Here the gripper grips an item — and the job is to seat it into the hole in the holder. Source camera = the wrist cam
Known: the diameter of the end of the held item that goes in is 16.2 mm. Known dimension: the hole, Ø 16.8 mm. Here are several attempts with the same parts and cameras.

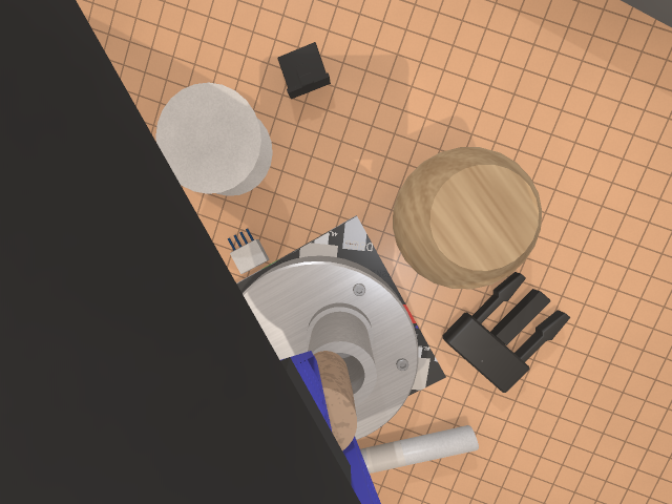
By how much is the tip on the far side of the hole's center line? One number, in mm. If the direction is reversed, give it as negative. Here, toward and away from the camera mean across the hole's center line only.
-4.0

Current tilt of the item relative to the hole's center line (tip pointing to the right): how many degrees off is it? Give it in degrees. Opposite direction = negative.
0

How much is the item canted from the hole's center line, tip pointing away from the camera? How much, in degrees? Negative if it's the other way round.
6

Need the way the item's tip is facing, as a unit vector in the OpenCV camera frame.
[0.01, -0.06, 1.00]

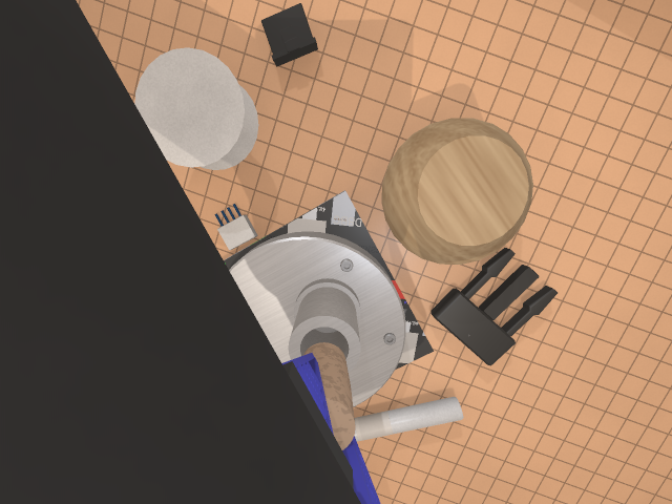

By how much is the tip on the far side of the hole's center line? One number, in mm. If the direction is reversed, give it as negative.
0.2

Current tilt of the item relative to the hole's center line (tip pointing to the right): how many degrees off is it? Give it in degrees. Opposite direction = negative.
0

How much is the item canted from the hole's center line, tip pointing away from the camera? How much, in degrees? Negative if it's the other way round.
0

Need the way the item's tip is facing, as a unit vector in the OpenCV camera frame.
[0.01, -0.24, 0.97]

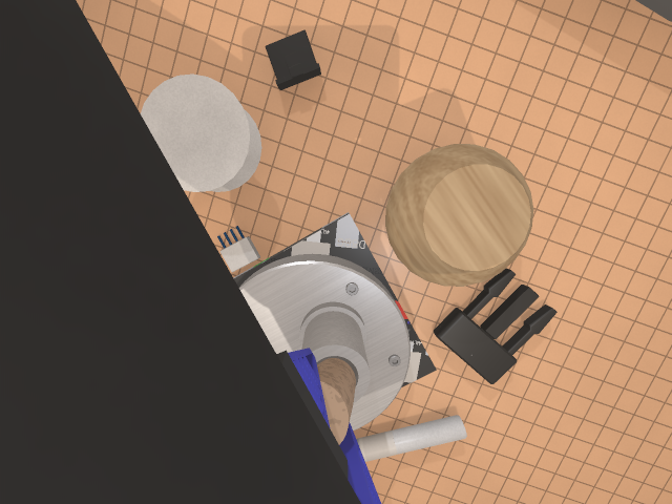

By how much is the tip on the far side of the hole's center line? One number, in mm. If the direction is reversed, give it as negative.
-3.2

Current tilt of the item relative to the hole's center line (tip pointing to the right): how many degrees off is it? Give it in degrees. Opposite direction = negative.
12

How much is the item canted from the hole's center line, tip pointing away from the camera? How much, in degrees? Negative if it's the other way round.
18

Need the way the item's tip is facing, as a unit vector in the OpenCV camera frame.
[0.19, 0.08, 0.98]
